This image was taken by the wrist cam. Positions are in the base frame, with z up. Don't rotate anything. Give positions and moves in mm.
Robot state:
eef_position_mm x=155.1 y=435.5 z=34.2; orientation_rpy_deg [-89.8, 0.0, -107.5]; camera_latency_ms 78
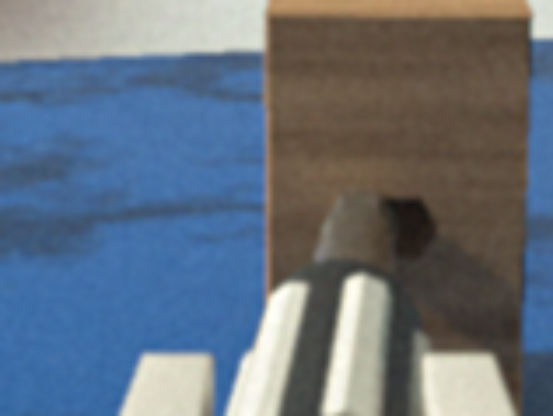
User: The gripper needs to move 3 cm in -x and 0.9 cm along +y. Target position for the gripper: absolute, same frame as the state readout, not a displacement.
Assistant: x=125.1 y=444.5 z=34.2
